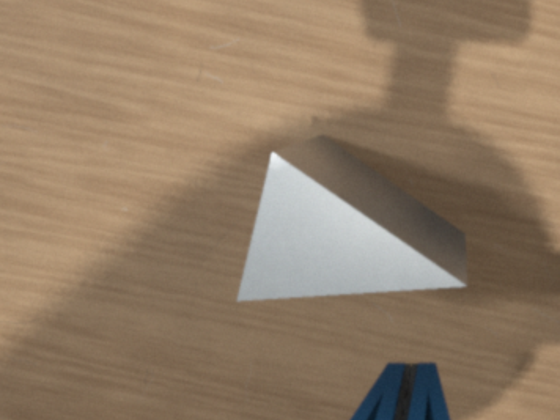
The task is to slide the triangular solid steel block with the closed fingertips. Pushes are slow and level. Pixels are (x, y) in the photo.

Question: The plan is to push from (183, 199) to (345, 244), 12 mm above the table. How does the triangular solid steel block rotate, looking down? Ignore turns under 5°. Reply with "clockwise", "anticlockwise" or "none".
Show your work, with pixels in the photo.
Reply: In the photo, it goes mostly right.
The center of mass is at (346, 223). Projected to the push's height, it's at (353, 214).
The push's line passes below the center of mass.
Pushing right, below the center of mass, turns it counterclockwise.
Answer: anticlockwise
